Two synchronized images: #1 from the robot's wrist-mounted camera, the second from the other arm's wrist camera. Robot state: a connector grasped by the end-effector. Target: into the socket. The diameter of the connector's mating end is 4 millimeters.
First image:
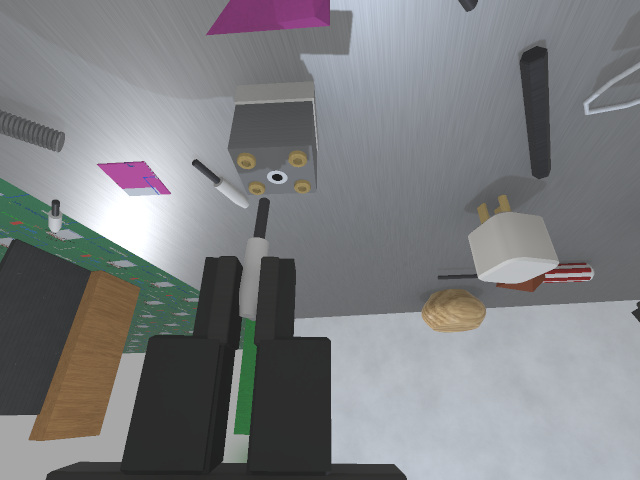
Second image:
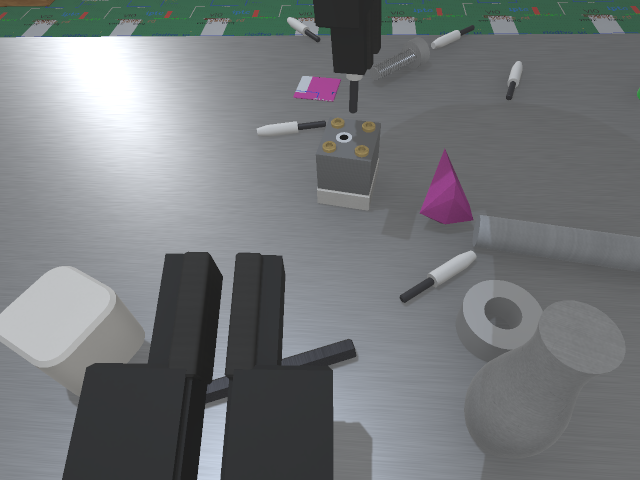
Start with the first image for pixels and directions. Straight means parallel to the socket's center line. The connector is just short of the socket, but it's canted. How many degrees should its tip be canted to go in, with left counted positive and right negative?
+2°
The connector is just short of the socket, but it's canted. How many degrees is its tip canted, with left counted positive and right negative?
-2°
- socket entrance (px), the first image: (277, 177)
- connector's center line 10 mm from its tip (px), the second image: (353, 92)
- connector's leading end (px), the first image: (264, 199)
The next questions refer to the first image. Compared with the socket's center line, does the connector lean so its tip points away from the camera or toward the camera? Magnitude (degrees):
0 deg
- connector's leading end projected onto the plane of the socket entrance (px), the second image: (352, 134)
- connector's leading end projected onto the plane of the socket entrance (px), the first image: (267, 171)
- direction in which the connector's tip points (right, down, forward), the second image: [0.02, 0.65, 0.76]
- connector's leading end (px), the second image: (353, 111)
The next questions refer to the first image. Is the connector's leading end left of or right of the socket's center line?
left
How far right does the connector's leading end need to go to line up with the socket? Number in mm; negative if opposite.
3.9
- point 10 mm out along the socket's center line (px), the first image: (275, 197)
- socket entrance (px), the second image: (344, 137)
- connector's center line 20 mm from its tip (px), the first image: (257, 247)
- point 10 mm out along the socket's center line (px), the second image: (344, 120)
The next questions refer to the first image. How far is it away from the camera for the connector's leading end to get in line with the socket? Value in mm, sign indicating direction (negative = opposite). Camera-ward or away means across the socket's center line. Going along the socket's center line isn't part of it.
2.8
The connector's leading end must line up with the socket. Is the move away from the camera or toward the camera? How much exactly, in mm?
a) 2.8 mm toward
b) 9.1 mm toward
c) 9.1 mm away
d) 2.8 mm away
d
